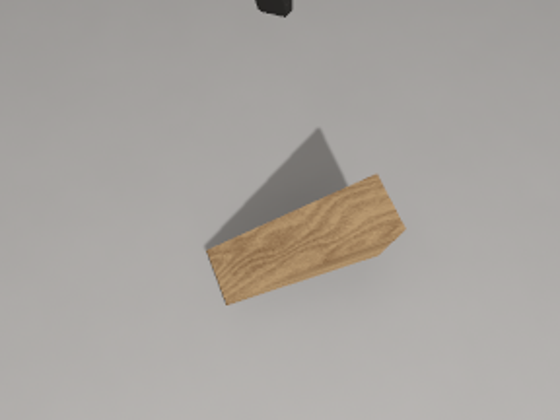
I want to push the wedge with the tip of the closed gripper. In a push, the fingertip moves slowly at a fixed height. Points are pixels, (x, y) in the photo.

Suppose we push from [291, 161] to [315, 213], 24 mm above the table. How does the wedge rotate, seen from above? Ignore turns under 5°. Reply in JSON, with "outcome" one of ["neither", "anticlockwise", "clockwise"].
{"outcome": "neither"}
